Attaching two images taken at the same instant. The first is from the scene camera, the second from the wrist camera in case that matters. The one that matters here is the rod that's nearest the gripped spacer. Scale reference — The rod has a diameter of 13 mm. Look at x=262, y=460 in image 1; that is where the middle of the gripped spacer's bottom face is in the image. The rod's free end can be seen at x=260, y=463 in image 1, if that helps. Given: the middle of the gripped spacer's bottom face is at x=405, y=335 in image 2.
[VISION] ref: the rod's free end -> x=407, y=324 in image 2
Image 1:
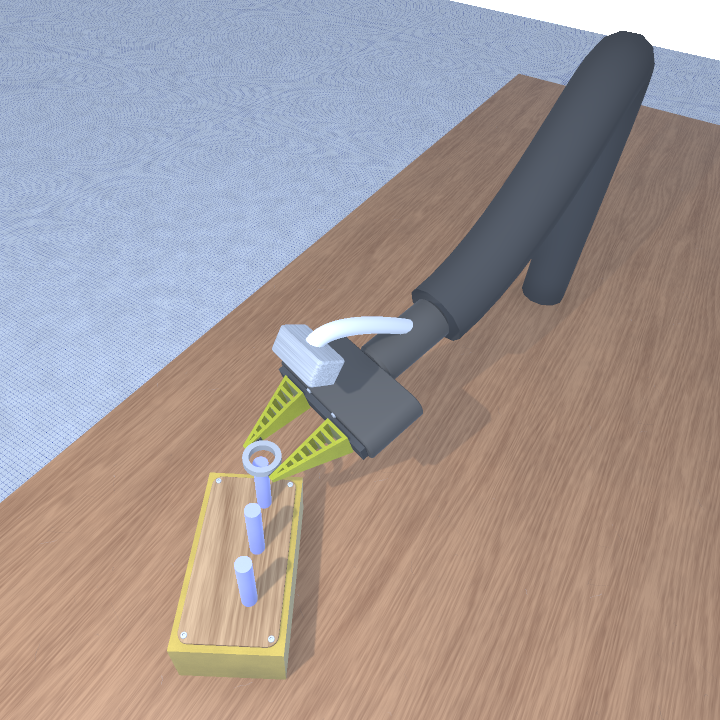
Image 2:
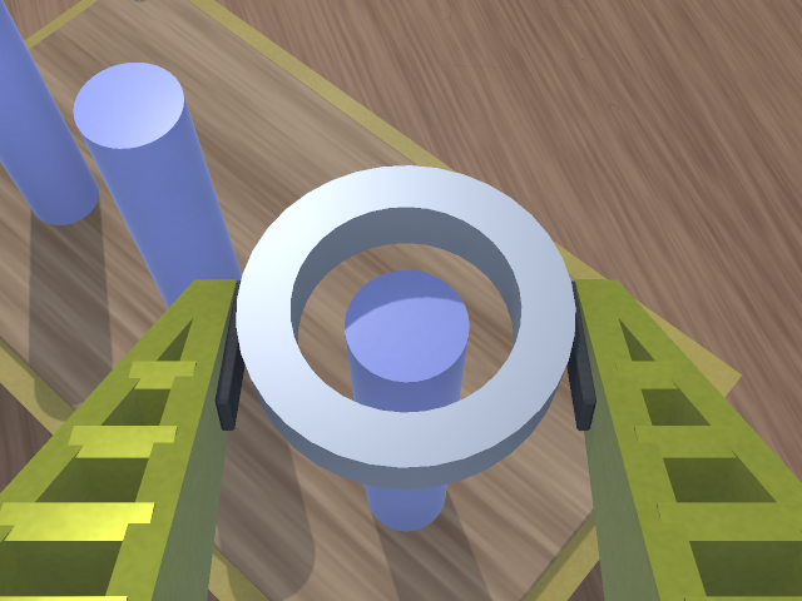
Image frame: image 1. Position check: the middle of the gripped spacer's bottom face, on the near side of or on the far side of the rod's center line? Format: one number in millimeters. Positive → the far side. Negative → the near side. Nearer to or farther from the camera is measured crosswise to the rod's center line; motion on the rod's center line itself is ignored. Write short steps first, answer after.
Image 1: leading end at x=262, y=460, rod at x=260, y=463
Image 2: leading end at x=405, y=335, rod at x=407, y=324
Let g be the gap along the axis, d the offset away from image 1's camera, and s the offset to the right in image 1
s ≈ 1.8 mm
In image 1 it looks 1.5 mm out along the axis: 0.57 g + 0.82 d = 1.5
In image 2 it looks -1.1 mm out along the axis: 0.44 g - 0.42 d - 0.79 s = -1.1
Solving: g = 1.5 mm, d = 0.8 mm
So: 0.8

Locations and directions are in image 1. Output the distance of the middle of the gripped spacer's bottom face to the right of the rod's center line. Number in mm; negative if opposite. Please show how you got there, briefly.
Leading end at x=262, y=460, rod at x=260, y=463
Gap along the axis ≈ 1.5 mm
Pushed straight on, it lands at x=262, y=461
Its miss has a component of 2.2 px right
Scale that way ≈ 1.22 px/mm
Offset = 2.2 / 1.22 = 1.8 mm
So: 1.8
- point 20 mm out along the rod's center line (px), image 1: x=258, y=448
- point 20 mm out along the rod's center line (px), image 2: x=407, y=220
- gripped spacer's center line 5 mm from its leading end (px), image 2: x=405, y=313
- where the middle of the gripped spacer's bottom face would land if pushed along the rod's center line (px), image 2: x=405, y=341
